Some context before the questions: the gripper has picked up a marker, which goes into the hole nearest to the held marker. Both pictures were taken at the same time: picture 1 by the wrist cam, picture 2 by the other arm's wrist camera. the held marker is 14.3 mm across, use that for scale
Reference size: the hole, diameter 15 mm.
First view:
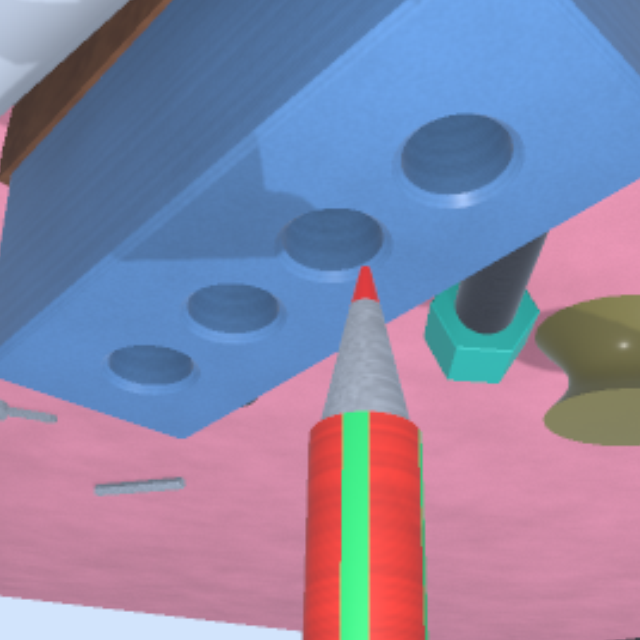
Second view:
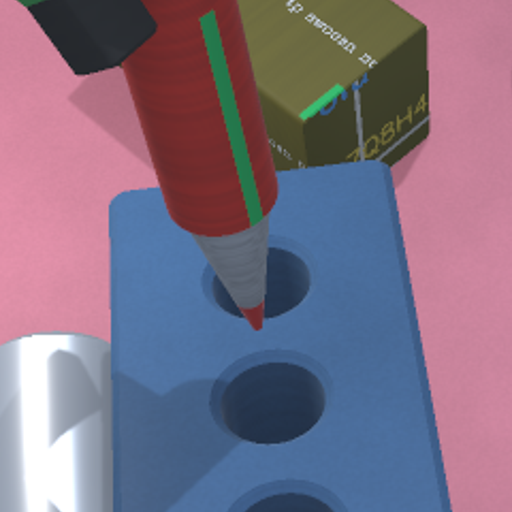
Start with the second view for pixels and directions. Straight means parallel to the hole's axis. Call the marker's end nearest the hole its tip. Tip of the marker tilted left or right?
Right

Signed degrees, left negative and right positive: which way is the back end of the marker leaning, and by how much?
-3°

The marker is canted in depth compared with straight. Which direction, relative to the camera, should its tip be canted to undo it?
Toward the camera

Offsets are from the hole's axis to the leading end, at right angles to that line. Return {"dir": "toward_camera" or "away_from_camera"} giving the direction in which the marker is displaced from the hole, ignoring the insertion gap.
{"dir": "away_from_camera"}

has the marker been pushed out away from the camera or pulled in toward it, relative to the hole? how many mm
pushed out away from the camera, 6.5 mm

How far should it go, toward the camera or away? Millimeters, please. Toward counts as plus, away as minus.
+6.5 mm
